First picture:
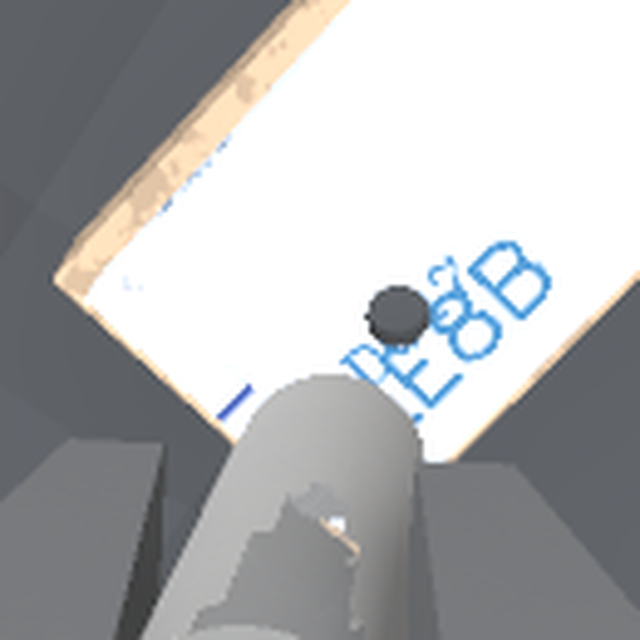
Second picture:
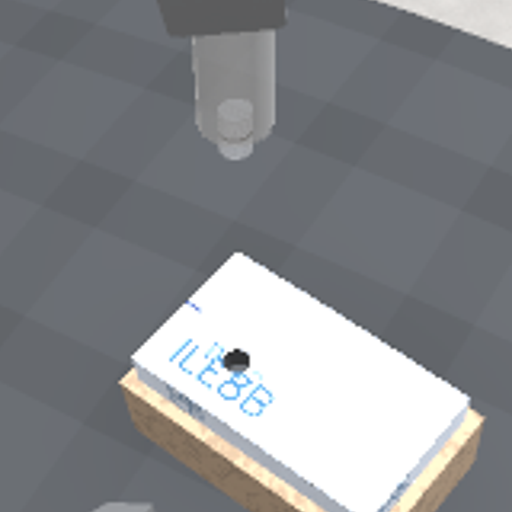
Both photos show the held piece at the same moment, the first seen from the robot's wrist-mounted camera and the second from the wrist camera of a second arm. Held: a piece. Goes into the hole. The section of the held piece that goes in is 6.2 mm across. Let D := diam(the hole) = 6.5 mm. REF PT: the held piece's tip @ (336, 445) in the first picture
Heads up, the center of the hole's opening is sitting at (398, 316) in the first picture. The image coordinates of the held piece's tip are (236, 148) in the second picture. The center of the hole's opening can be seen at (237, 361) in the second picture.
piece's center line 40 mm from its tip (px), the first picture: (289, 606)
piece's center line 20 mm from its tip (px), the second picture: (233, 64)
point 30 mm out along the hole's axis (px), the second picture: (225, 283)
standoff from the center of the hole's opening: 63.5 mm
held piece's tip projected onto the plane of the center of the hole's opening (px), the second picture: (258, 337)
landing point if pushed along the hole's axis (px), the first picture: (339, 265)

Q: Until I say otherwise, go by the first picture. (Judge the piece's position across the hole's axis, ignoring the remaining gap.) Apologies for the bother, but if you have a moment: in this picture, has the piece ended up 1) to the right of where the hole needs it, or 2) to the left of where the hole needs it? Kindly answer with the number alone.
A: 2

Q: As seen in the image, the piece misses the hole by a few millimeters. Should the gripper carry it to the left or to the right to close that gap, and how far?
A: To the right, 6.0 mm

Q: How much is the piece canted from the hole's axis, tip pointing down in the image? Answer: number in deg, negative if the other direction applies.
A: 3.4

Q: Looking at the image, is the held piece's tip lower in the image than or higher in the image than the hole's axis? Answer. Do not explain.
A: higher

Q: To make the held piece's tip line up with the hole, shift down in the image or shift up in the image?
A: down

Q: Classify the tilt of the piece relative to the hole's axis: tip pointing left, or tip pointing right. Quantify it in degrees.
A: right, 3.6 degrees

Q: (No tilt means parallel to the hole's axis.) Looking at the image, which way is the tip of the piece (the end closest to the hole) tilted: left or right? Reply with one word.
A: right
